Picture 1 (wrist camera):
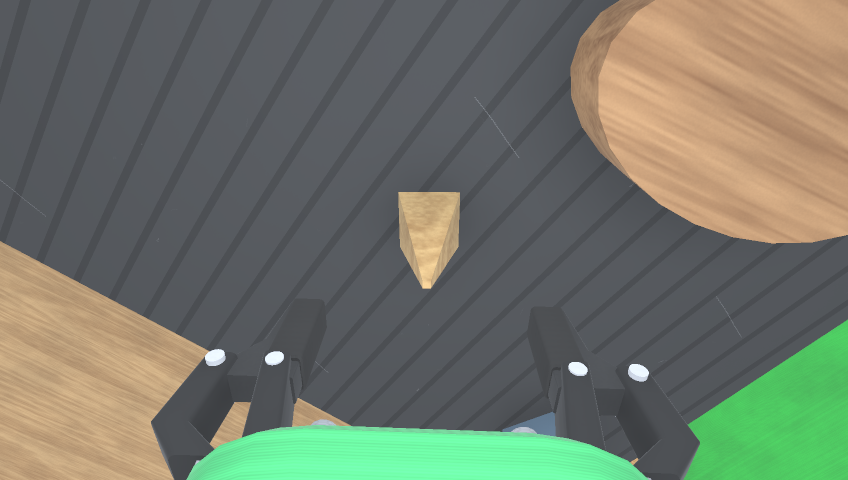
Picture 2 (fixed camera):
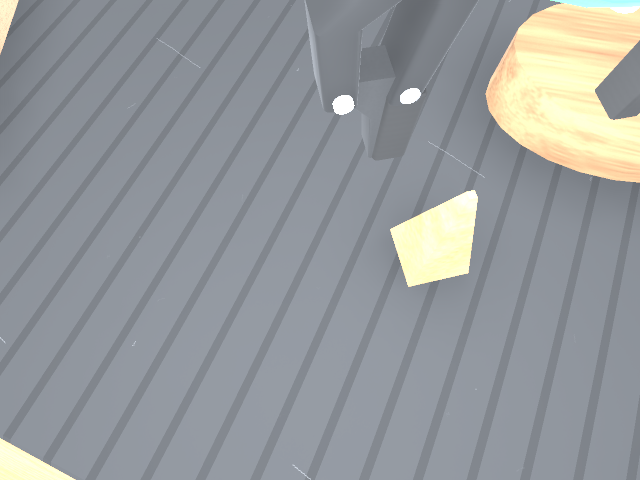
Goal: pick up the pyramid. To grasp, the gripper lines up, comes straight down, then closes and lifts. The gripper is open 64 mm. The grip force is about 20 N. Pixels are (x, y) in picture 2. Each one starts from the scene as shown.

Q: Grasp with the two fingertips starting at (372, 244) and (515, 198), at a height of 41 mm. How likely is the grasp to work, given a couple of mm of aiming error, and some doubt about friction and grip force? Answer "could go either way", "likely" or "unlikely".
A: likely

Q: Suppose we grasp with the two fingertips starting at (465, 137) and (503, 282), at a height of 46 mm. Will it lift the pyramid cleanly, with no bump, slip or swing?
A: No

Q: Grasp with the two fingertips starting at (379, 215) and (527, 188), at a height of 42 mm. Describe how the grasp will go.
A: It's held firmly, and lifts cleanly.
